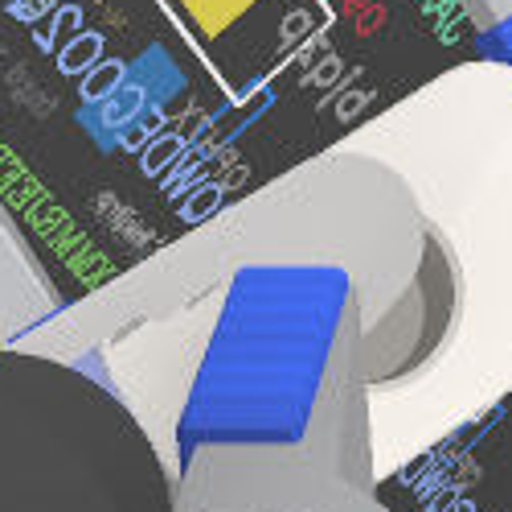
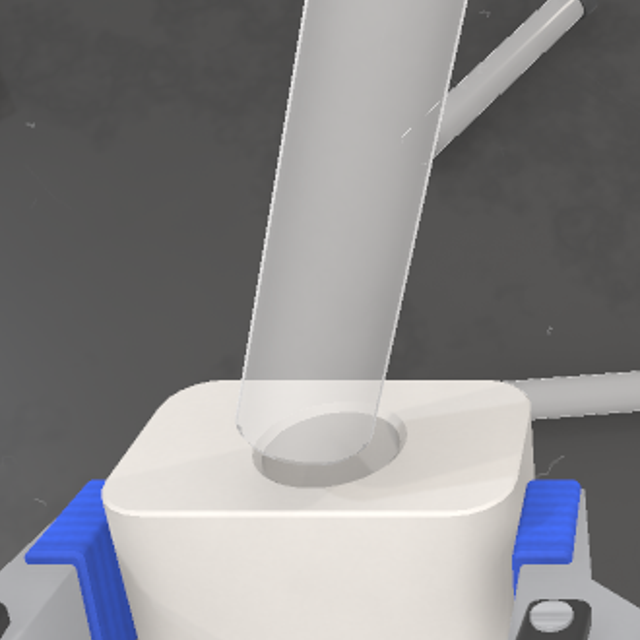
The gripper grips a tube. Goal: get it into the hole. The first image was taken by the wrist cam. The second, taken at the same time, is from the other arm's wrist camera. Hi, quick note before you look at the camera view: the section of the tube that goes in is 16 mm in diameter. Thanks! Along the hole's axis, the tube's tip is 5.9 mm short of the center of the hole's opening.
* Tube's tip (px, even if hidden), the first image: (344, 233)
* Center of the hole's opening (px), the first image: (368, 295)
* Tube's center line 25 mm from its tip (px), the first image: (294, 276)
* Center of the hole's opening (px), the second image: (330, 442)
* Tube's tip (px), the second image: (304, 430)
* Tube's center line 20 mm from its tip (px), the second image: (332, 283)
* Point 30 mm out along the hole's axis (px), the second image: (298, 226)
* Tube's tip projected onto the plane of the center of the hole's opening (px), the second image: (310, 471)
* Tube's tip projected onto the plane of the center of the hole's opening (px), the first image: (342, 237)
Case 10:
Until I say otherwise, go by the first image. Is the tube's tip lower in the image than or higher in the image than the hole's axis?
Higher
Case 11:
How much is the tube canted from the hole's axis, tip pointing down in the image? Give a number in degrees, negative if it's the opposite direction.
-12
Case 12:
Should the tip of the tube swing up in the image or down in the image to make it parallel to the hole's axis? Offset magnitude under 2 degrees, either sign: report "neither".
Down
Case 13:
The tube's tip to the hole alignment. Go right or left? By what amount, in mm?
2.7 mm right
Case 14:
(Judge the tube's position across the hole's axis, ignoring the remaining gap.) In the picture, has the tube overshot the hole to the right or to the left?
It has overshot to the left.
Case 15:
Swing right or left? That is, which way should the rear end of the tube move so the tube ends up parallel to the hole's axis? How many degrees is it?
11 degrees right
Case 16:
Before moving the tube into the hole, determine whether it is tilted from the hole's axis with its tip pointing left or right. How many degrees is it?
11 degrees right
